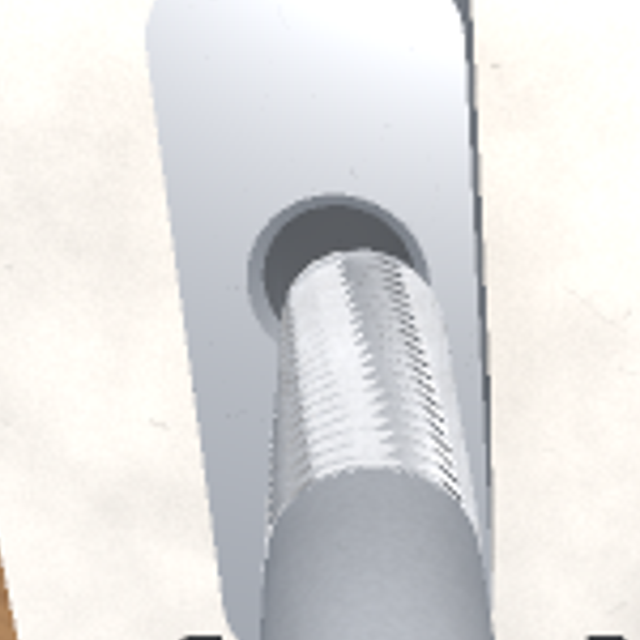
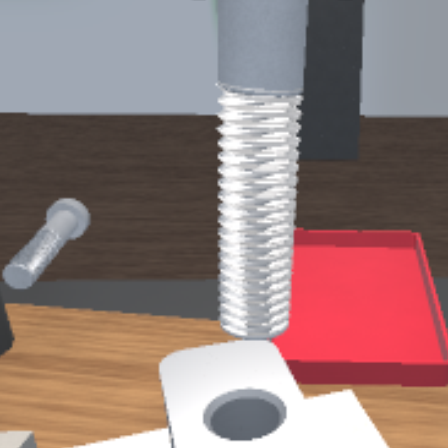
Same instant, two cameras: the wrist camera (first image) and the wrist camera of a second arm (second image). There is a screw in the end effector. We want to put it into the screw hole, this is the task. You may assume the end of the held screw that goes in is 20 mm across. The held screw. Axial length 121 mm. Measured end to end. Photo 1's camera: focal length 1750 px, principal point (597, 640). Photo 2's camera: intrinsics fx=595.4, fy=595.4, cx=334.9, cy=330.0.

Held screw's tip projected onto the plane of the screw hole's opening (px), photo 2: (259, 402)
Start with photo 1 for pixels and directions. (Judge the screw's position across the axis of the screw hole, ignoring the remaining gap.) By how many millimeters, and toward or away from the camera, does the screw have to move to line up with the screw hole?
5 mm away from the camera.
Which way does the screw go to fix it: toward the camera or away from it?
Away from the camera, 5 mm.
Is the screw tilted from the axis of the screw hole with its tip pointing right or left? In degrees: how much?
Left, 4°
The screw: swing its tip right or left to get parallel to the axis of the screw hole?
Right
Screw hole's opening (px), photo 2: (245, 413)
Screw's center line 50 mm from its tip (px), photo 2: (259, 142)
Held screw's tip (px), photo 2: (254, 324)
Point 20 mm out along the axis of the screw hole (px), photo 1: (327, 335)
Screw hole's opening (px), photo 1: (338, 284)
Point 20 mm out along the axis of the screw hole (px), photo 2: (241, 356)
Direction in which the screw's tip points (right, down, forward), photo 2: [-0.09, 0.87, 0.49]
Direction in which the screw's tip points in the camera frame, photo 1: [-0.13, -0.50, 0.86]
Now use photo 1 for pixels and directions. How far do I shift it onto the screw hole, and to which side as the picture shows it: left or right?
4 mm to the left
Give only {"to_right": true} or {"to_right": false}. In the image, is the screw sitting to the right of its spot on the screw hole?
{"to_right": true}
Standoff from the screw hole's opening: 28 mm
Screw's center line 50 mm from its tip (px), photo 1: (371, 503)
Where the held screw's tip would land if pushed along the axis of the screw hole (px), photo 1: (374, 256)
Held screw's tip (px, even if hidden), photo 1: (362, 325)
